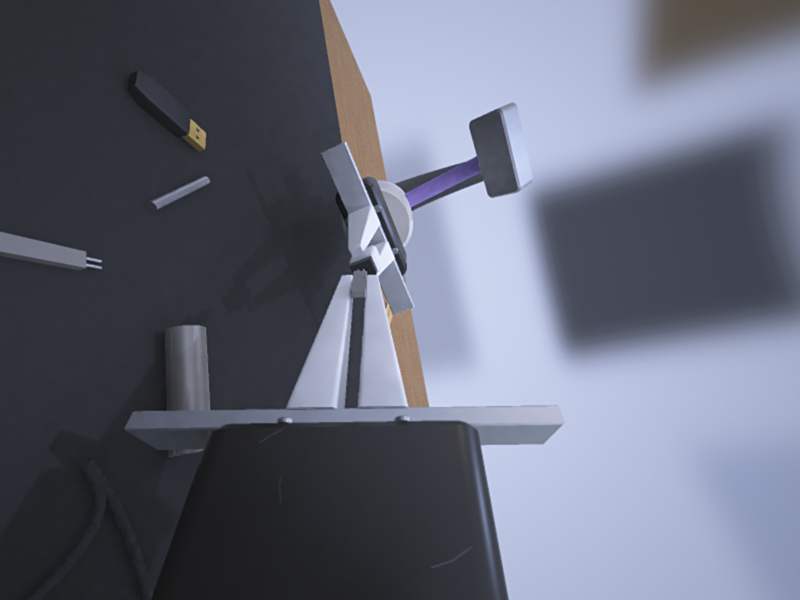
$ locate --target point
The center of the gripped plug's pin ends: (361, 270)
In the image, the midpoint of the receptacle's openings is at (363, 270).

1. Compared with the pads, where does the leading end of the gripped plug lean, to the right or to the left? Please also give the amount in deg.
Left, 3 degrees
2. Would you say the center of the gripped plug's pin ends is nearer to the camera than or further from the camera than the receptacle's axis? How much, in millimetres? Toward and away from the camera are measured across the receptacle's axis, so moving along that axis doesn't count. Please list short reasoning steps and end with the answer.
Leading end at (361, 270), receptacle at (363, 270)
Gap along the axis ≈ 8.0 mm
Pushed straight in, it lands at (362, 265)
Its miss has a component of 4.7 px nearer to the camera
Scale that way ≈ 1.84 px/mm
Offset = 4.7 / 1.84 = 2.6 mm
Final answer: Nearer, 2.6 mm
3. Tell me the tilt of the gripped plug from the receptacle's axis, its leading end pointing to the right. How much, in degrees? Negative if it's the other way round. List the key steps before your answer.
Leading end at (361, 270)
20 mm back along its center line: (359, 285)
If it were straight, that would be at (355, 285)
The difference has a component of 3.3 px to the right
At about 2.31 px/mm, that's 3.3 / 2.31 = 1.4 mm
Its back end leans asin(1.4 / 20) = 4° that way, so its leading end points to the left
Final answer: -4
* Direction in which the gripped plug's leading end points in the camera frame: [-0.05, -0.42, 0.91]
